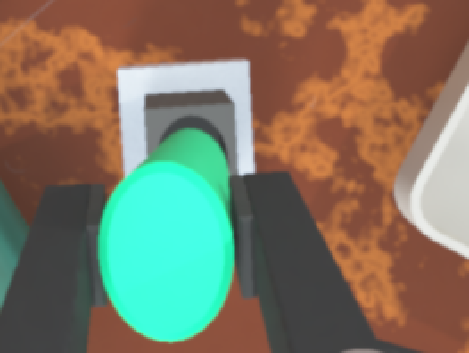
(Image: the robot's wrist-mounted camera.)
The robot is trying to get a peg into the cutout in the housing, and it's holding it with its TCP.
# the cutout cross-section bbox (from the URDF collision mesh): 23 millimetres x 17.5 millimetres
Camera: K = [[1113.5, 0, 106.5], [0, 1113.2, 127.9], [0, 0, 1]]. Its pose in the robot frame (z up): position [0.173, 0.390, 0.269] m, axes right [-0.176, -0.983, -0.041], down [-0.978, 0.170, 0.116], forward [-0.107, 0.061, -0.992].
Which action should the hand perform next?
Tilt the peg's rear end 3.6° right and 4.5° down in the image, pivoting on its leading end. Shift the peg 1.3 mm right. Then push it straight in.
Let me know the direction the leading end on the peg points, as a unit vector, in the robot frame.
[-0.09, -0.05, -0.99]
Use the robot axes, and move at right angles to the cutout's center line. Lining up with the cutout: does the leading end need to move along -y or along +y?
-y
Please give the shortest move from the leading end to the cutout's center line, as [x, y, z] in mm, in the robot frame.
[-0.7, -1.1, 0.0]
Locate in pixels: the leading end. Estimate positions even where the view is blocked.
(191, 179)
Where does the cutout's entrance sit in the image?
(192, 162)
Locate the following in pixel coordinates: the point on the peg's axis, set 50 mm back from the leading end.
(182, 203)
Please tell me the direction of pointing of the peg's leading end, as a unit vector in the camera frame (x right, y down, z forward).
[0.10, -0.04, 0.99]
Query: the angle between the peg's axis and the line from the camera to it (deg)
5.1°
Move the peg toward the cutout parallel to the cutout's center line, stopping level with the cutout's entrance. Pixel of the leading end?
(187, 160)
